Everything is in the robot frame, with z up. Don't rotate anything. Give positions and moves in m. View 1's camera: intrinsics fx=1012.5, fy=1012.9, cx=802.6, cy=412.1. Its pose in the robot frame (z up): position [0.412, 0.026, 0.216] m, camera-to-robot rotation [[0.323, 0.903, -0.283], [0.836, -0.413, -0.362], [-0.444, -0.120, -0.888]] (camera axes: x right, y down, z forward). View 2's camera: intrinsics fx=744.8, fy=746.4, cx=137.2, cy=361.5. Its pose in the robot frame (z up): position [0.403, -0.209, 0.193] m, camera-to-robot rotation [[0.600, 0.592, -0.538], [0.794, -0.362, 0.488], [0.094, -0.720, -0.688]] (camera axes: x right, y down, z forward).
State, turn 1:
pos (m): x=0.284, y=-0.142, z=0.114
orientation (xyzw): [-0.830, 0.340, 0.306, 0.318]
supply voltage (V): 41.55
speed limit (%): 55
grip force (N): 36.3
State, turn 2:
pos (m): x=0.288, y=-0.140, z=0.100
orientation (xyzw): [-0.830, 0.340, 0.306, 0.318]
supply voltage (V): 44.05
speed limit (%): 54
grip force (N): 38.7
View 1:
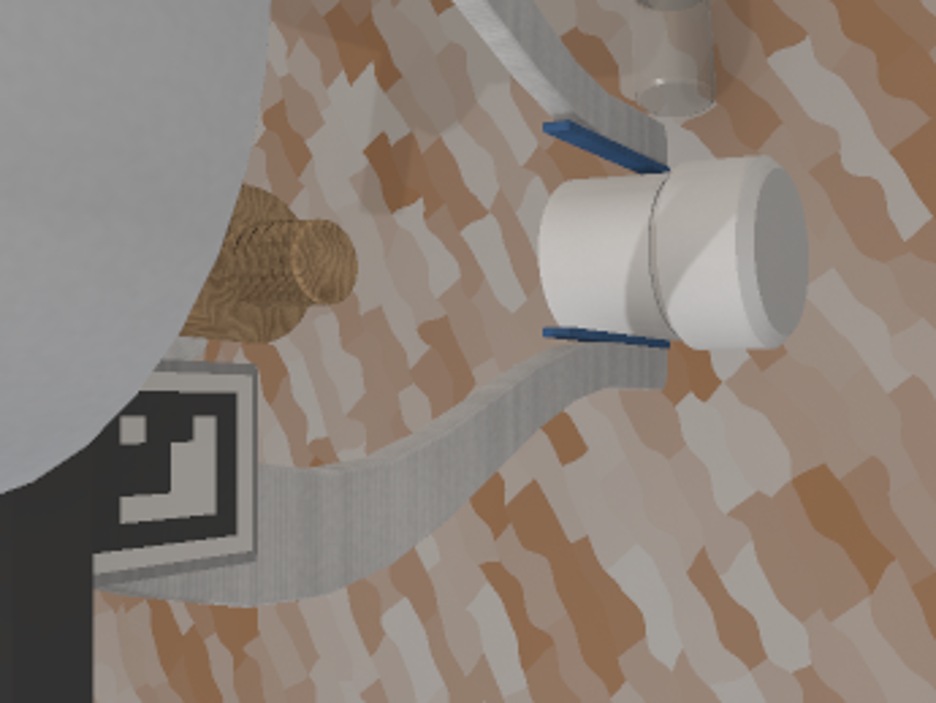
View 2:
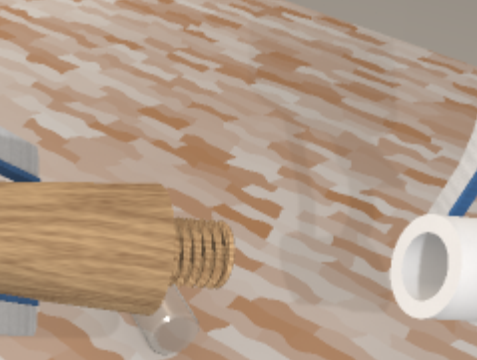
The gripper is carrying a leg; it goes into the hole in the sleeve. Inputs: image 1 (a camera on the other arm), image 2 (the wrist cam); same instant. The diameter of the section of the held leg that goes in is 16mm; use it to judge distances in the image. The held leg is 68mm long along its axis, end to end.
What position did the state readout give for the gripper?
x=0.288, y=-0.140, z=0.100

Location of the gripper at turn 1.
x=0.284, y=-0.142, z=0.114
